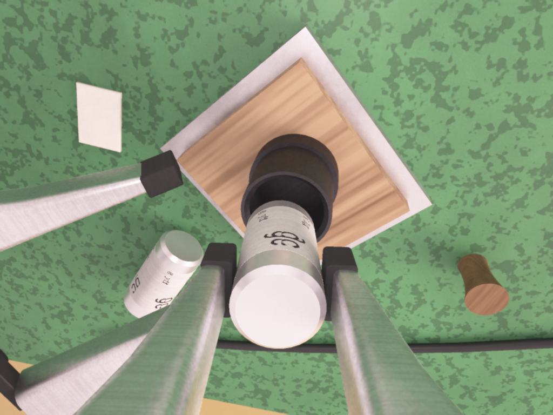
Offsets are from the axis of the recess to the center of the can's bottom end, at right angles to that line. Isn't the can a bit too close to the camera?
No
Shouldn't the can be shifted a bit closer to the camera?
Yes
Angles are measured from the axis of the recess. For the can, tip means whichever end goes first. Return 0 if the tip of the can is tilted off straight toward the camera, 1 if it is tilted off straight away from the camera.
1
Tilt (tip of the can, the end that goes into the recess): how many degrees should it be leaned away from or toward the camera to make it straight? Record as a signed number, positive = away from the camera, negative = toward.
-11.2°
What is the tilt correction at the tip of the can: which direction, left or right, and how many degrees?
Right, 4.7°
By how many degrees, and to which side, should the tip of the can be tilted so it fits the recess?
4.7° to the right
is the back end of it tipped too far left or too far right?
right
